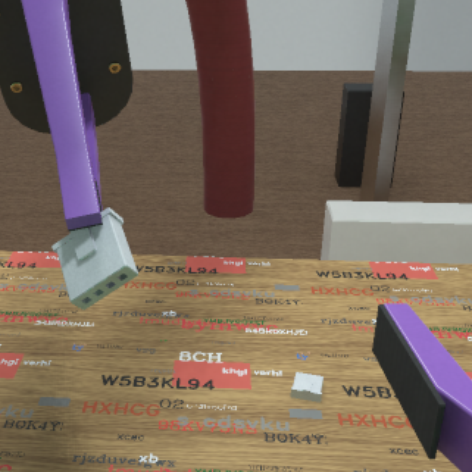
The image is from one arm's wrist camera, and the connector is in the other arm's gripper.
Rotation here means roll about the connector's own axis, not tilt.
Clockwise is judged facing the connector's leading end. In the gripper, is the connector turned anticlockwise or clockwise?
Anticlockwise
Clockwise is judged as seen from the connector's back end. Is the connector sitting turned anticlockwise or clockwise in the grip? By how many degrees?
26° clockwise
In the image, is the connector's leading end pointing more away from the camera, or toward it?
Toward
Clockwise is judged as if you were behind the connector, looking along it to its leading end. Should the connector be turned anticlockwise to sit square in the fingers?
Yes
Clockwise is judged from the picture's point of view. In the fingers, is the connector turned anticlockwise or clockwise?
Anticlockwise
